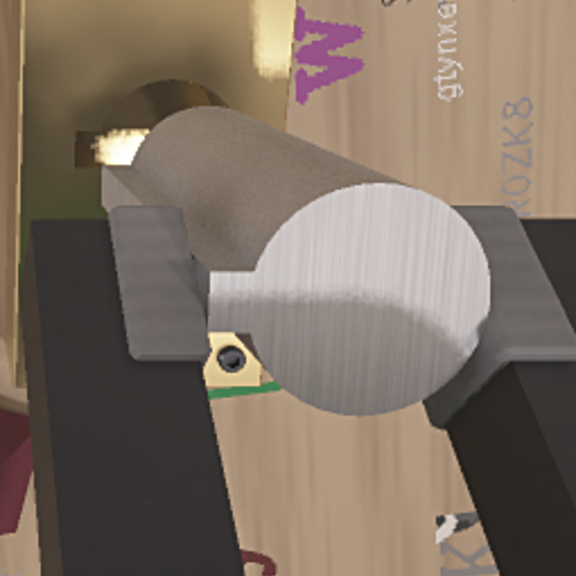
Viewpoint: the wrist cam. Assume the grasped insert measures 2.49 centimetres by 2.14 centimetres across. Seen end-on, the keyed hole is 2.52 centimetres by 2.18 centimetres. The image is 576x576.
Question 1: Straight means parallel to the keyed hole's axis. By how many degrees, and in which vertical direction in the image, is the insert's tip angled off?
5° down
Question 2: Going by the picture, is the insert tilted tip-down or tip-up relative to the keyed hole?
tip-down
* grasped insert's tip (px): [205, 183]
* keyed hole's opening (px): [168, 149]
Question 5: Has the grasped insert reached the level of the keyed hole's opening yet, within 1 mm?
no
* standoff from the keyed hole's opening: 16.2 mm
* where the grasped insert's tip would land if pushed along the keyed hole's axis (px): [174, 150]
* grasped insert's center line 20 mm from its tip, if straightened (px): [254, 236]
